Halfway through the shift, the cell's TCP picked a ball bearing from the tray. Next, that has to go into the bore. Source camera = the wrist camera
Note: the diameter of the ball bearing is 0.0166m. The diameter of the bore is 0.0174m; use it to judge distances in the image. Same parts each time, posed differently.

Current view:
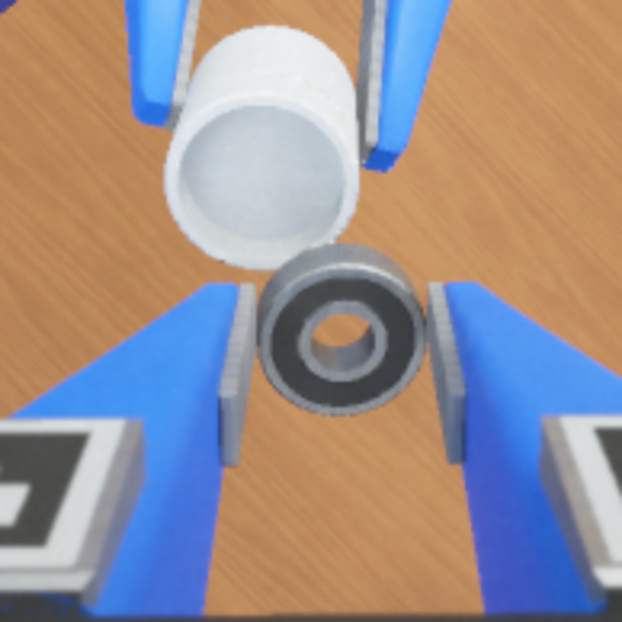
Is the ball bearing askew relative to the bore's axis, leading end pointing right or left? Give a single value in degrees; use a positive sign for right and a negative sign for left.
-5.2
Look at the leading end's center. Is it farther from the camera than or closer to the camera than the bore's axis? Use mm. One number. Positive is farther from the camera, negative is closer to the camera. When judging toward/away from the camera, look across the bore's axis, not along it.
+10.3

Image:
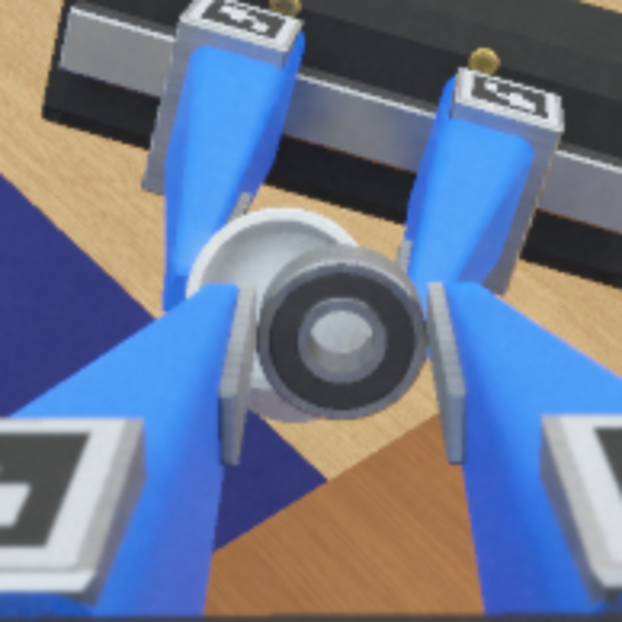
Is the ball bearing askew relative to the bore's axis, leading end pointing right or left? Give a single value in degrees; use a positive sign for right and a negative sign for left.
-2.2
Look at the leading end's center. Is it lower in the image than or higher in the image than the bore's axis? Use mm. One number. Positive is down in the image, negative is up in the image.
+4.0

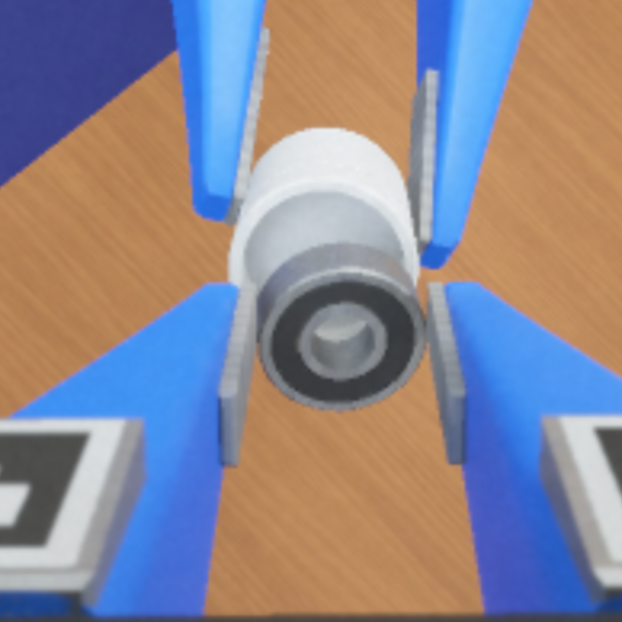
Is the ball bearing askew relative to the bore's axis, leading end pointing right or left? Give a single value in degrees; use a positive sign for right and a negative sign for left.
-6.2
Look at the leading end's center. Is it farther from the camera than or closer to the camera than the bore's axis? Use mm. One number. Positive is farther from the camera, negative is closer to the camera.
+1.8

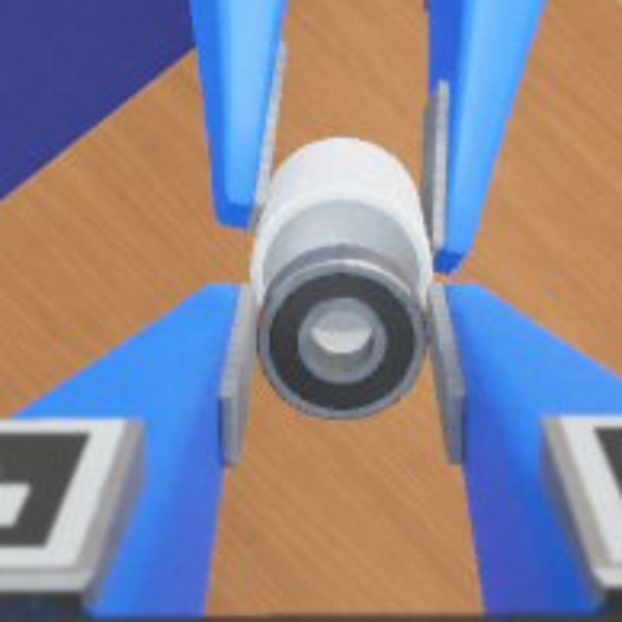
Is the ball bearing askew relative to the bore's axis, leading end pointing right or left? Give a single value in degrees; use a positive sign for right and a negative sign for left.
0.0
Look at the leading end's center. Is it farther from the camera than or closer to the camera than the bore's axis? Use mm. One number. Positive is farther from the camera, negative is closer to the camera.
0.0

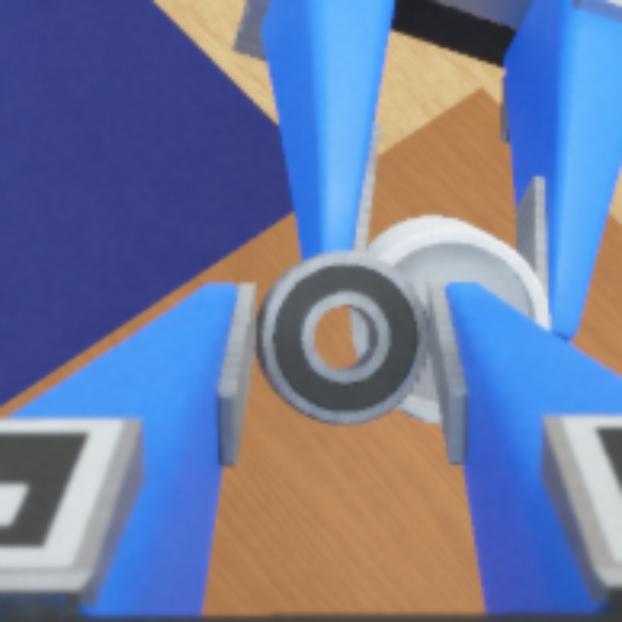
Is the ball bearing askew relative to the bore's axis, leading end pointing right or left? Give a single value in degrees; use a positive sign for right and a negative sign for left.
-8.8
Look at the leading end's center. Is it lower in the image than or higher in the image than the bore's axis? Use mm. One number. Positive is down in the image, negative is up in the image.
+0.5

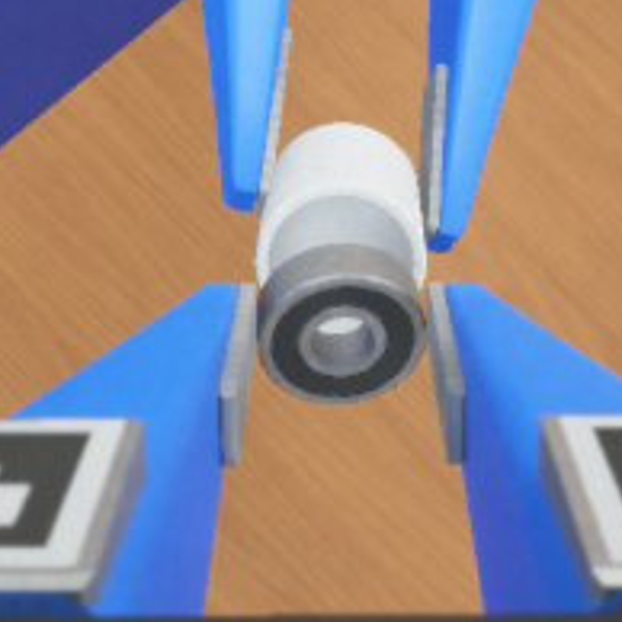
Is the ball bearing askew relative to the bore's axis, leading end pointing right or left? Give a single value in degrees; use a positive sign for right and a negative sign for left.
-6.5
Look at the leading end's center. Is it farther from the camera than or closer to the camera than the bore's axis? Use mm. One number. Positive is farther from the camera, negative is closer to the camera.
-5.1

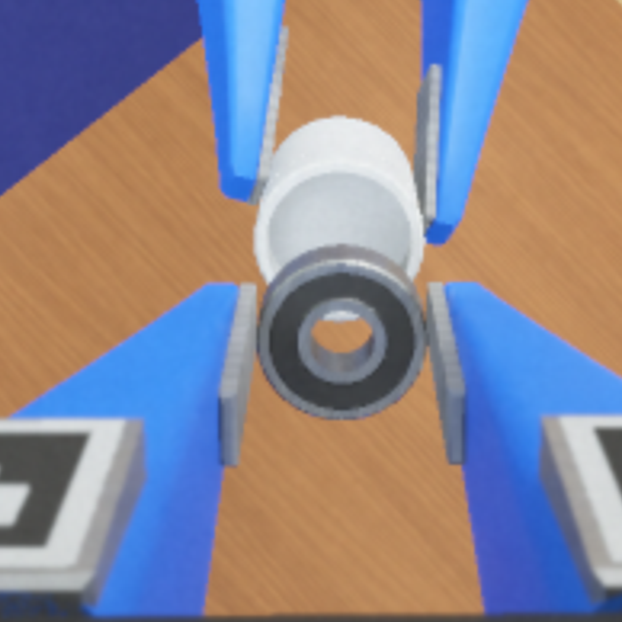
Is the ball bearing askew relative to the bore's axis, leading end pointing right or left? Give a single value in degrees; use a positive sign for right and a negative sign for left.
0.0
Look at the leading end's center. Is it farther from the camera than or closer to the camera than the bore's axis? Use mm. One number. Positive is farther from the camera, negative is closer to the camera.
+0.2

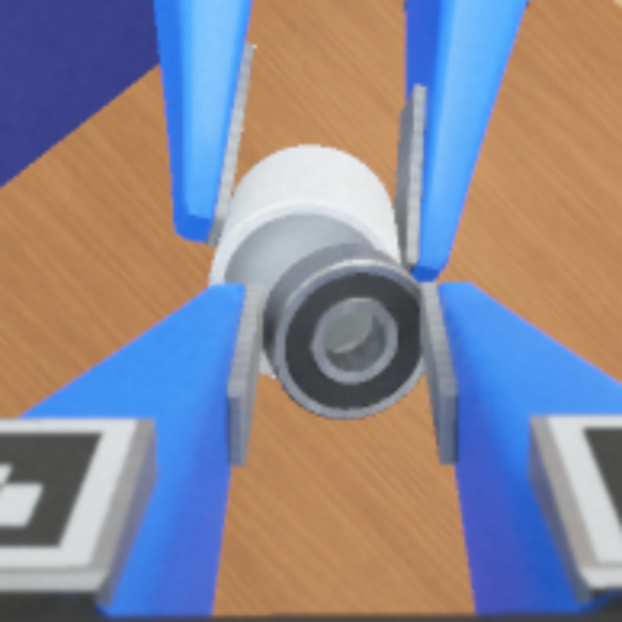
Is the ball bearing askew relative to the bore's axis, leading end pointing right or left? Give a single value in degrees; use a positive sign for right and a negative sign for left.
-15.3
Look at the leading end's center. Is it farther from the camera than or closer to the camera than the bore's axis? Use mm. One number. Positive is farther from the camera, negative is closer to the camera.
+1.2
